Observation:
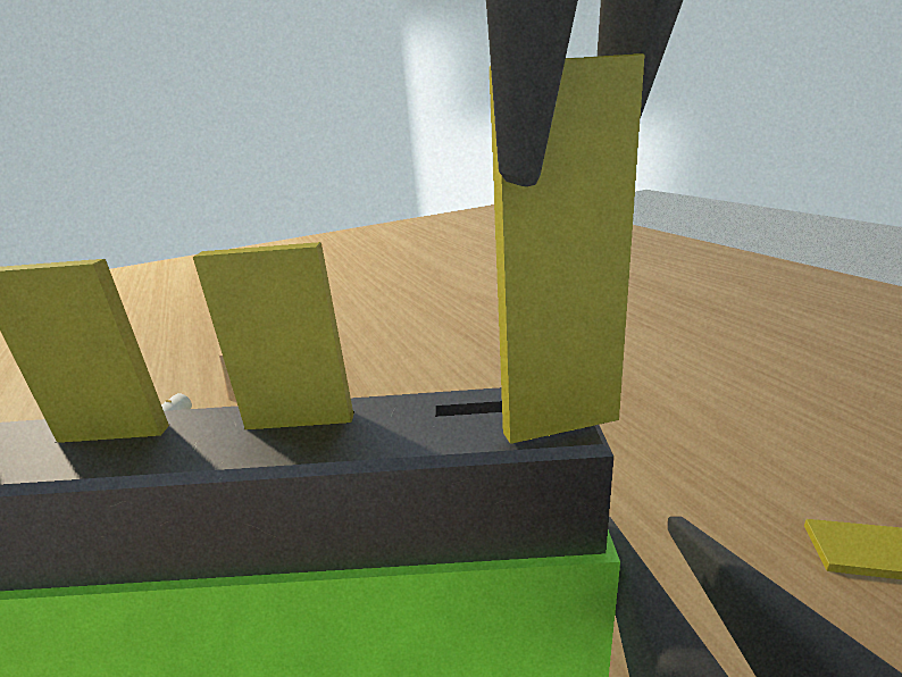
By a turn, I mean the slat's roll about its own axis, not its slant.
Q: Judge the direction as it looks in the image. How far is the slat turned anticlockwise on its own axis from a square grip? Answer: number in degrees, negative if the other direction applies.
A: -27
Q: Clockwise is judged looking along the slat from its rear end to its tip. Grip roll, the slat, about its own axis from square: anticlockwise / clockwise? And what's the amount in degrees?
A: 27 deg clockwise
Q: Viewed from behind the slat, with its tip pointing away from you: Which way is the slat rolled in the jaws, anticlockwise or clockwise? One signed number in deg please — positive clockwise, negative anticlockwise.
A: 27
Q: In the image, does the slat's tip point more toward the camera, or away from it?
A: away
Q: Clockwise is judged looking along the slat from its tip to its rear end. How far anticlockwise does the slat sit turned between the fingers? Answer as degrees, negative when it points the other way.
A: 27
